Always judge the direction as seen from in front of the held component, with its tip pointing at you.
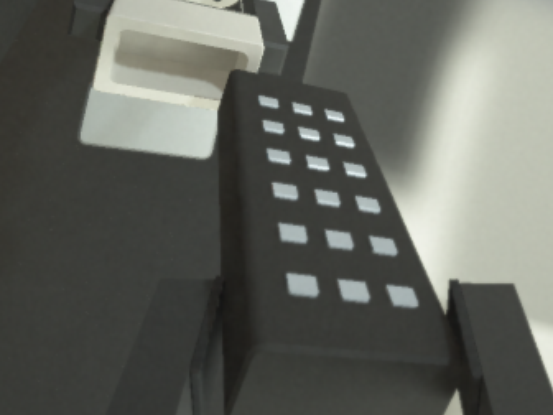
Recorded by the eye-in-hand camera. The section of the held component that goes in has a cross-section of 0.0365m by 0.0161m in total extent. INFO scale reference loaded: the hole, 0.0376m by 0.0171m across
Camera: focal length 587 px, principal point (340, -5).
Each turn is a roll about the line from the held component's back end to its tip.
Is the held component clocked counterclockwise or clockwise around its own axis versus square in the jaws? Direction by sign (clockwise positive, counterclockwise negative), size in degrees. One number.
-19
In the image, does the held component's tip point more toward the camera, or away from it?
Away
